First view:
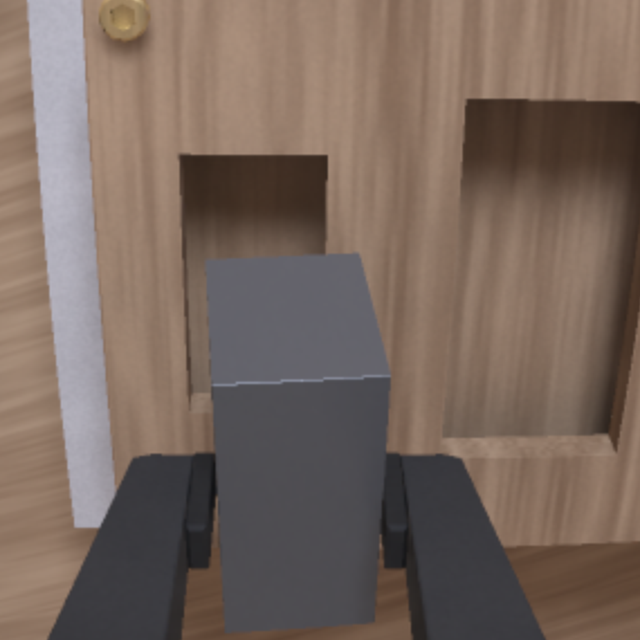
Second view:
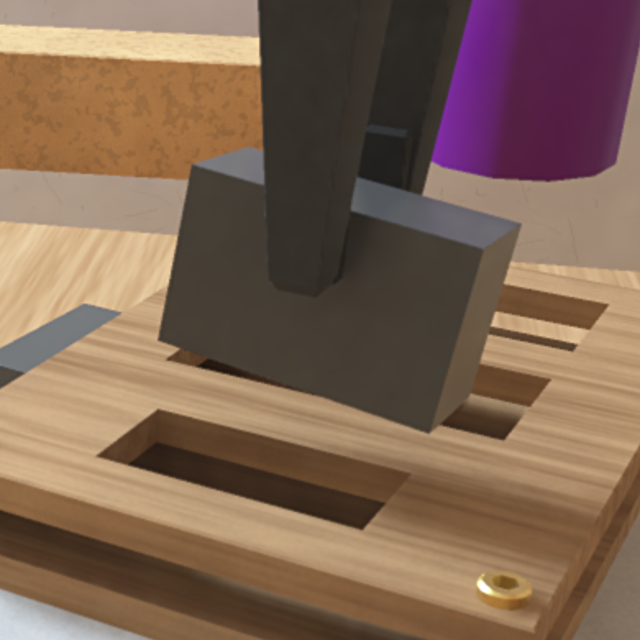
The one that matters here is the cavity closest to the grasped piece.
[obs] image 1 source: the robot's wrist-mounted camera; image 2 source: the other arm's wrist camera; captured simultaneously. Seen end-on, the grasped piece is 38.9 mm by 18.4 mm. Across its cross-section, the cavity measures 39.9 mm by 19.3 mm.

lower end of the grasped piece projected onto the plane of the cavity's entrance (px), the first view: [284, 330]
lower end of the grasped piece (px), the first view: [283, 385]
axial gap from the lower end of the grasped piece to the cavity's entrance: 14 mm
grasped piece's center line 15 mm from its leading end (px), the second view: [339, 262]
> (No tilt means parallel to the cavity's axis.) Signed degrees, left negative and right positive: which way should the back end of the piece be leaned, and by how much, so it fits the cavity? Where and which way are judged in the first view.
-6°
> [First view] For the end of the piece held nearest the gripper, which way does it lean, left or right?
right
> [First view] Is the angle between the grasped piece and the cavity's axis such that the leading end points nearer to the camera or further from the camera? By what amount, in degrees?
nearer, 6°
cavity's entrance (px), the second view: [252, 464]
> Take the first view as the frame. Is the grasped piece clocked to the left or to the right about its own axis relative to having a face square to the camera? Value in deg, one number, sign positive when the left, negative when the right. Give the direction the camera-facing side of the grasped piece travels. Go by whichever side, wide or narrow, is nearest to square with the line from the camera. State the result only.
-6
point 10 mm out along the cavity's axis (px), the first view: [251, 327]
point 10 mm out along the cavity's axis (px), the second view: [258, 399]
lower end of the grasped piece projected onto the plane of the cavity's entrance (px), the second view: [303, 464]
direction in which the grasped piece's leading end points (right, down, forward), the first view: [-0.09, -0.48, 0.87]
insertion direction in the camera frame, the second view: [-0.02, 0.87, 0.49]
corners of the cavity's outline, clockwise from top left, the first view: [178, 154], [327, 155], [322, 414], [188, 413]
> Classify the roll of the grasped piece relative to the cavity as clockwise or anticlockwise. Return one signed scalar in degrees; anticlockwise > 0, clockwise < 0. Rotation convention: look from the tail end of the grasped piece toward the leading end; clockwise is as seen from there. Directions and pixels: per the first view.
0
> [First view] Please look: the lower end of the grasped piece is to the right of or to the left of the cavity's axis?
right
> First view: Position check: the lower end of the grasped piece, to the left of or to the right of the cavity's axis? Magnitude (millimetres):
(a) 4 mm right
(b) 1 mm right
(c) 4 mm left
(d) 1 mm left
a
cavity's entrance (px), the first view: [254, 291]
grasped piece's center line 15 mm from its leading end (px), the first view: [293, 463]
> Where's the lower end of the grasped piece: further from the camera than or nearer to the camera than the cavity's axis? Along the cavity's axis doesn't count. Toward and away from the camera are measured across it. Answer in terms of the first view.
further
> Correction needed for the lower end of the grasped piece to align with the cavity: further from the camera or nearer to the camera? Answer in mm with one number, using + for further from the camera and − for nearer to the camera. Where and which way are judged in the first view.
-6
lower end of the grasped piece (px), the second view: [313, 368]
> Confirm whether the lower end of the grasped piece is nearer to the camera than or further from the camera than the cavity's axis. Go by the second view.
further
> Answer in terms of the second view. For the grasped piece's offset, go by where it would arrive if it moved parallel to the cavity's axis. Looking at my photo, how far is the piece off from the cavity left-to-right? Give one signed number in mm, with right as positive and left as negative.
+7 mm
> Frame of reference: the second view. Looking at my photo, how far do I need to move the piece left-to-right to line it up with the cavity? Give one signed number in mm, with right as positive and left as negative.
-7 mm
